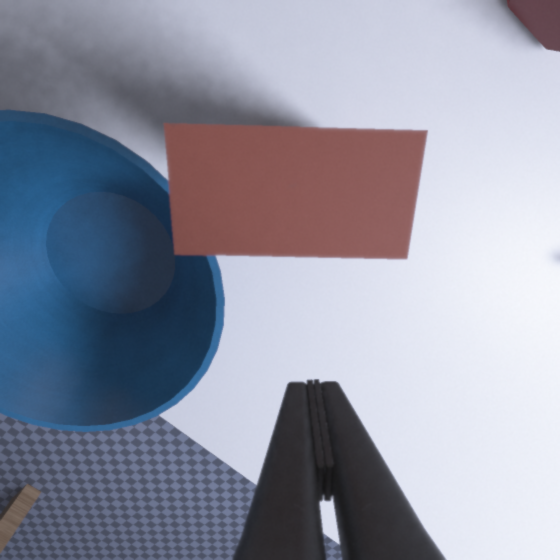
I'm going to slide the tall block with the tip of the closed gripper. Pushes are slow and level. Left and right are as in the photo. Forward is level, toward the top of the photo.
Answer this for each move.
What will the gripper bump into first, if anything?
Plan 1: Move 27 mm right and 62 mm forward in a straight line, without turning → The tall block
